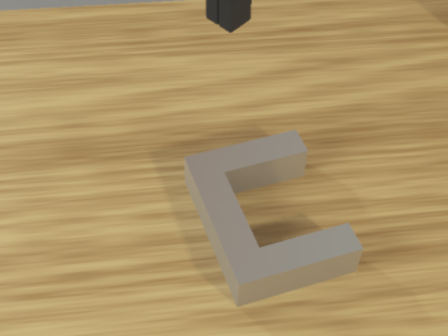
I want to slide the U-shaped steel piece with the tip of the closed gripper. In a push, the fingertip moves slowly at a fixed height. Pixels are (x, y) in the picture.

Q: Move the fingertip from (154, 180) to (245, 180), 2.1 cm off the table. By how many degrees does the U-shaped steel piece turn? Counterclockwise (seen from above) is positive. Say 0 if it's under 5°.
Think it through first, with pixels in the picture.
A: In the picture, it goes mostly right.
The center of mass is at (256, 216). Projected to the push's height, it's at (256, 209).
The push's line passes above the center of mass.
Pushing right, above the center of mass, turns it clockwise.
Answer: -26
